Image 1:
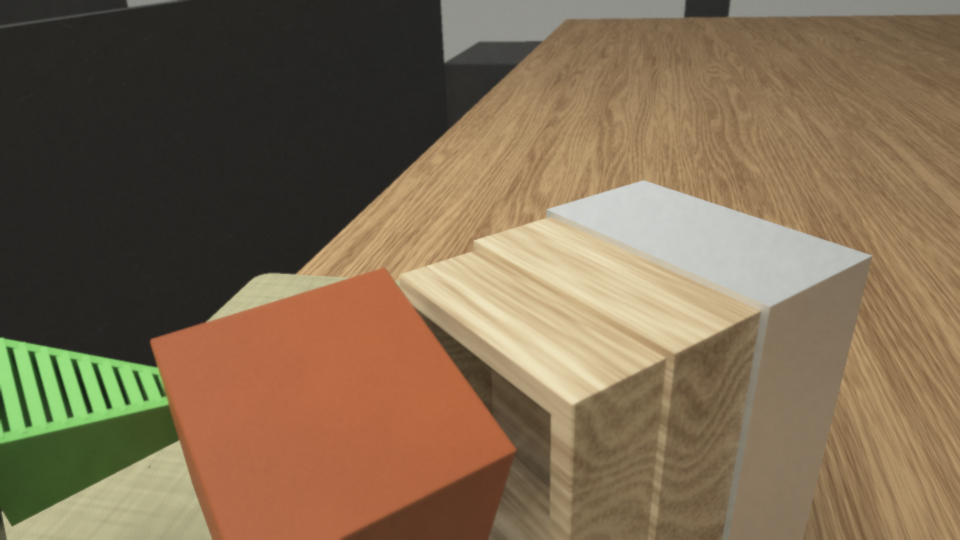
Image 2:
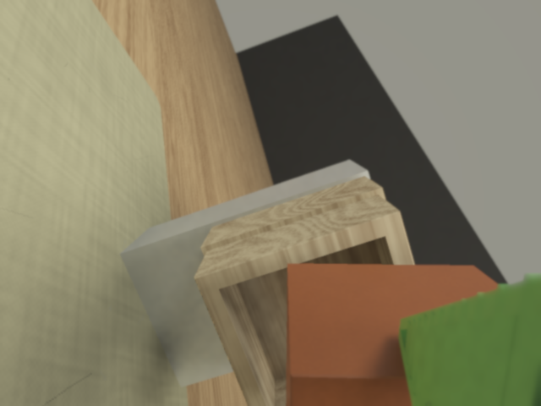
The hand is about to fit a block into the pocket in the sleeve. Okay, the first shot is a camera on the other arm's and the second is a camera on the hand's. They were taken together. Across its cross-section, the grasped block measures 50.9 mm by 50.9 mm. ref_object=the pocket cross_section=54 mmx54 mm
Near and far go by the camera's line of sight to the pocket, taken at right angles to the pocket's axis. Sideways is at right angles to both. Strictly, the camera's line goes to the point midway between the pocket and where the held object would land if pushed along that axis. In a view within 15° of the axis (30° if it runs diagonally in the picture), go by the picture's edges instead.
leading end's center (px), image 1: [432, 422]
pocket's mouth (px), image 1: [476, 447]
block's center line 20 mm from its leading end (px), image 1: [348, 460]
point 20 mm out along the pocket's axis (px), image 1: [402, 484]
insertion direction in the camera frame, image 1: [0.82, -0.28, 0.50]
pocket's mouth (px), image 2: [326, 337]
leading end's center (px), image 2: [374, 346]
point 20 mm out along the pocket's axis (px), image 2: [336, 379]
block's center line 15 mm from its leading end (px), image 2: [388, 381]
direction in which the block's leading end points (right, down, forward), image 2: [0.03, -0.21, 0.98]
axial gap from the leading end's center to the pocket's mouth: 11.3 mm
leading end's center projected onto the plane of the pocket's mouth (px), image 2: [365, 326]
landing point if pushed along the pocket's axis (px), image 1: [474, 403]
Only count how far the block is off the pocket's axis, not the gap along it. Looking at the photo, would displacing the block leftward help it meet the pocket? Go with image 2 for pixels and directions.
Yes
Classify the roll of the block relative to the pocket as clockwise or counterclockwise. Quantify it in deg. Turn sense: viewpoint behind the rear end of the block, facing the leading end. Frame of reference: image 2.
19° clockwise
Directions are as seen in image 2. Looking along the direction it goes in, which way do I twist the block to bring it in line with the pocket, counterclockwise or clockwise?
Twist it 19° counterclockwise.
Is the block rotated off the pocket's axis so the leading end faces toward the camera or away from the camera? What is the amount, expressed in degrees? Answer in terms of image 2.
1° away
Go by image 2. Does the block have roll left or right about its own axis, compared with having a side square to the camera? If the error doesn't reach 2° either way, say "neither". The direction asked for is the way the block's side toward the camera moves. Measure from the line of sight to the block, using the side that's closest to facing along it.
right
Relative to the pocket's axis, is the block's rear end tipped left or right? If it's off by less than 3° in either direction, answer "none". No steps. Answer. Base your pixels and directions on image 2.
none
